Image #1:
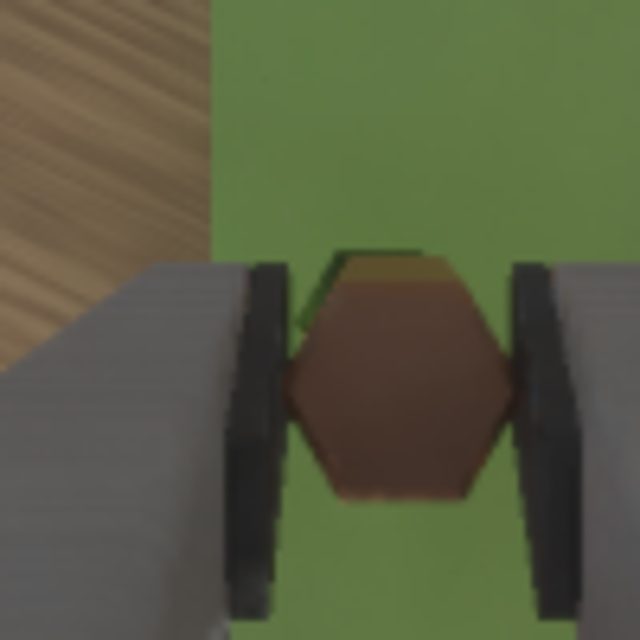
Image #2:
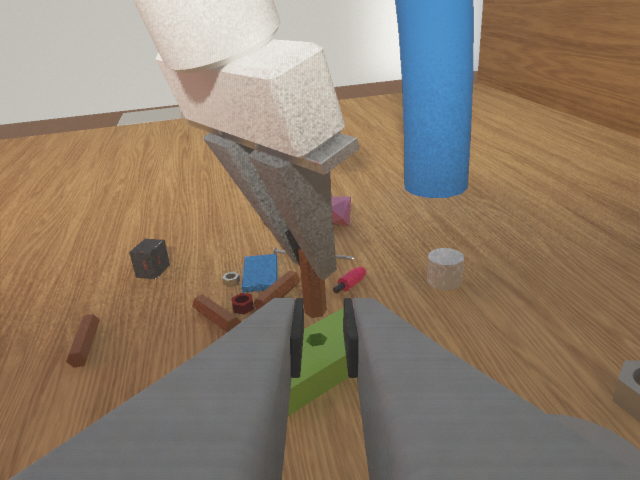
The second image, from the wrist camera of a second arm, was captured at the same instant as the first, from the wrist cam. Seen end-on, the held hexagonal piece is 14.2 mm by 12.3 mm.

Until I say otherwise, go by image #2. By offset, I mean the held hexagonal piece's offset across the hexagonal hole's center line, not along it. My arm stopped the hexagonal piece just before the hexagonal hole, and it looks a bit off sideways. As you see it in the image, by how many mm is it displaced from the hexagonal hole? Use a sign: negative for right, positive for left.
-1 mm
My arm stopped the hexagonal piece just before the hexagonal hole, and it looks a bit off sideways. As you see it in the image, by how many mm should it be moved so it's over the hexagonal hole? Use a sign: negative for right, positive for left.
+1 mm
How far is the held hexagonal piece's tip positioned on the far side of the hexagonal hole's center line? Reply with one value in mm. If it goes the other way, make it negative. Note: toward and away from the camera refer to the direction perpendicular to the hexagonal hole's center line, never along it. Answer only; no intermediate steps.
-1
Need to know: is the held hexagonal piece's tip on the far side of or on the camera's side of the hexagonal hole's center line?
camera's side
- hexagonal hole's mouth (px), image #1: (379, 322)
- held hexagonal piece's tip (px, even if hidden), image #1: (396, 336)
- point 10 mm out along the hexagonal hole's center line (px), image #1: (378, 329)
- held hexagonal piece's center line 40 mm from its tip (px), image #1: (400, 381)
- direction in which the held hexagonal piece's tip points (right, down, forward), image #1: [0.00, 0.08, 1.00]
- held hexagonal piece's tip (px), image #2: (315, 312)
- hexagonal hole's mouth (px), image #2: (316, 339)
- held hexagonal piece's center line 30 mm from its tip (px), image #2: (312, 271)
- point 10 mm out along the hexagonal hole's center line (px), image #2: (315, 327)
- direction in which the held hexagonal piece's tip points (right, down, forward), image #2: [0.07, 0.89, 0.46]
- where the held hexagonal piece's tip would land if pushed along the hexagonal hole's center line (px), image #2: (318, 340)
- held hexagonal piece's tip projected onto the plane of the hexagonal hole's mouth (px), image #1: (395, 319)
